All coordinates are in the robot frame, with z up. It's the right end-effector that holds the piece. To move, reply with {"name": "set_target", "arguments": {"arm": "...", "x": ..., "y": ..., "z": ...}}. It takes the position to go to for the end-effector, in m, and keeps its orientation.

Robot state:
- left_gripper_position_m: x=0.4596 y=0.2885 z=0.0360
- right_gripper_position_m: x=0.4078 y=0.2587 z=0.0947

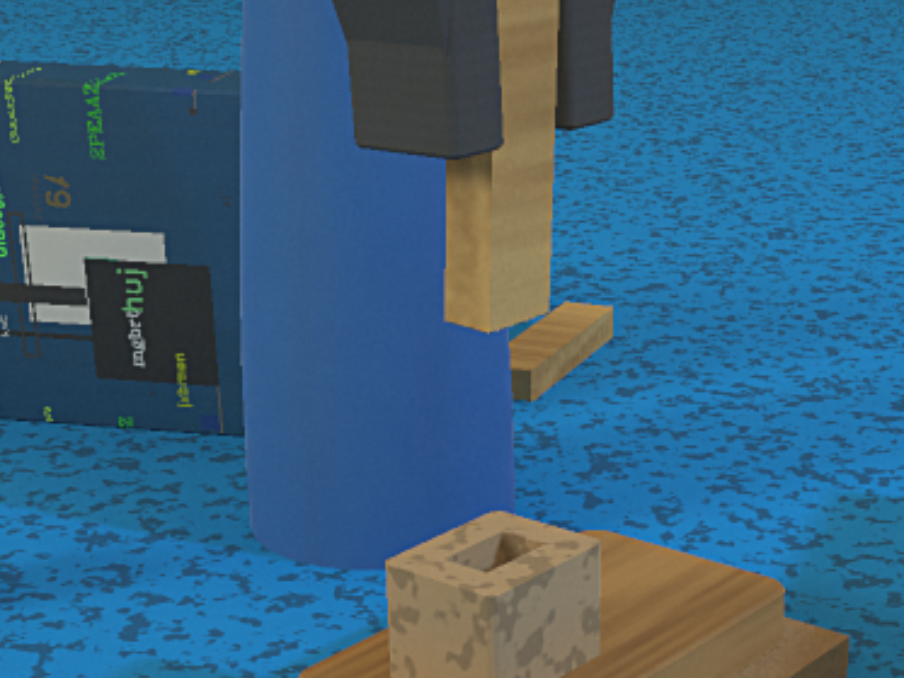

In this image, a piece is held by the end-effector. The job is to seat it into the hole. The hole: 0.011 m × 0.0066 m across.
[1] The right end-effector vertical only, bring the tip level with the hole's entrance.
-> {"name": "set_target", "arguments": {"arm": "right", "x": 0.4078, "y": 0.2587, "z": 0.0667}}
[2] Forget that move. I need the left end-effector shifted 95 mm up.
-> {"name": "set_target", "arguments": {"arm": "left", "x": 0.4596, "y": 0.2885, "z": 0.1310}}
